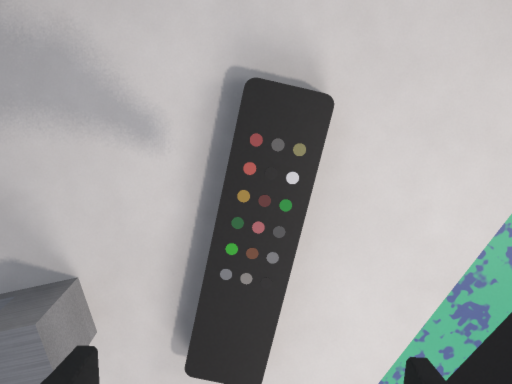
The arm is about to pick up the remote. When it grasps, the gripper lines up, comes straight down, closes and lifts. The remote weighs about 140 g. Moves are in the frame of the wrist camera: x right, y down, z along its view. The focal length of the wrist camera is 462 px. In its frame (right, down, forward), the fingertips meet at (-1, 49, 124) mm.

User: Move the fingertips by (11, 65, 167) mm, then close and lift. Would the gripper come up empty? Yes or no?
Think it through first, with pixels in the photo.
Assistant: Open fingertips: (206, 369) and (336, 374)
Their height above the table: 12 mm
Way in: a finger hits the remote at (204, 367).
Answer: Yes

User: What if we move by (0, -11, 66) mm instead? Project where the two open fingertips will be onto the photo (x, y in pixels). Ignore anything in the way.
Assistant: (153, 280) and (352, 287)
